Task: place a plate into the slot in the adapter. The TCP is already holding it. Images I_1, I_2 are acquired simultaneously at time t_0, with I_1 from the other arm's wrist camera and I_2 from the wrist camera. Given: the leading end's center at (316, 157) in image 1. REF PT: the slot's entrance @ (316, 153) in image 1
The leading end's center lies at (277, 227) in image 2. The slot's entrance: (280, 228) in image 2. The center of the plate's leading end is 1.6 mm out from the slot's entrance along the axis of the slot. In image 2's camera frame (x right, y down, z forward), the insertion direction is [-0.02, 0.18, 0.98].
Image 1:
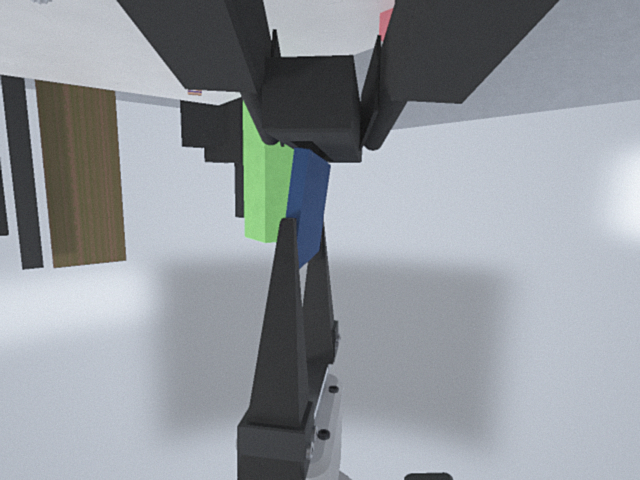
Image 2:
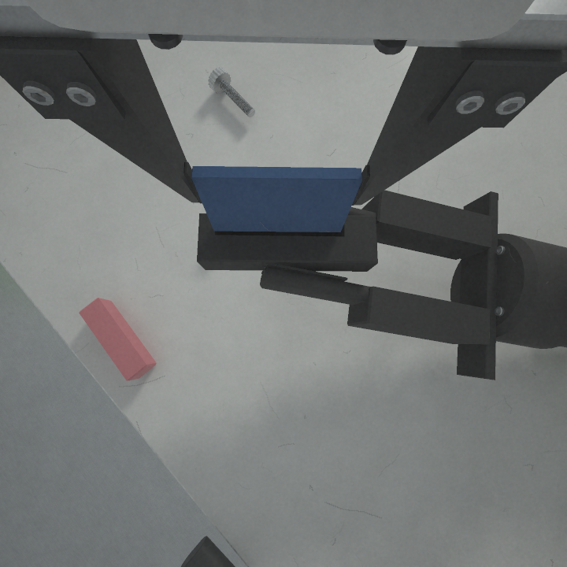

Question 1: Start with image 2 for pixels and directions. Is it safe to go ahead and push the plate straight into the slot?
Not yet. Tilt the plate's rear end 7° toward the viewer, pivoting on its leading end. Shift the plate 1.2 mm to the right. Then slide it straight in.
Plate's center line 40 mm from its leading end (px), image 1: (302, 256)
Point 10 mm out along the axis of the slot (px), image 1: (315, 179)
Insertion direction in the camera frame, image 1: [0.03, -0.99, -0.11]
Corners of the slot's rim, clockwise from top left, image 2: (215, 220), (344, 222), (344, 236), (214, 235)
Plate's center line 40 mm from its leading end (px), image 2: (277, 175)
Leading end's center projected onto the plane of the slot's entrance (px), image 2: (277, 228)
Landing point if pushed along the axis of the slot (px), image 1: (316, 153)

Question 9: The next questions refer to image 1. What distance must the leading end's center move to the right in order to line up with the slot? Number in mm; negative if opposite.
-0.1
